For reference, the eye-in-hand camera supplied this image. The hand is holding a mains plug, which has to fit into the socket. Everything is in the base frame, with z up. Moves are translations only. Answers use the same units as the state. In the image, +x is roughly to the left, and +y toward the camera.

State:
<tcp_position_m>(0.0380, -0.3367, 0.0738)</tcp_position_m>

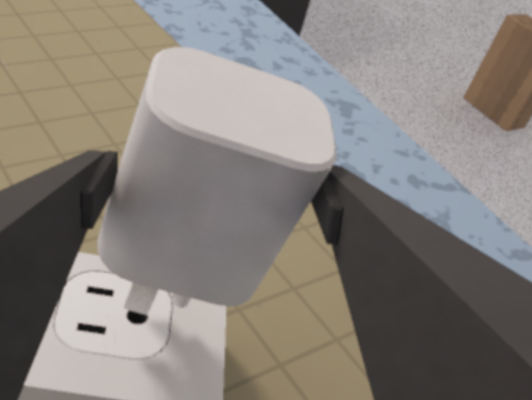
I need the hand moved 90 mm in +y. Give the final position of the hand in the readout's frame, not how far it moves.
(0.0380, -0.2467, 0.0738)
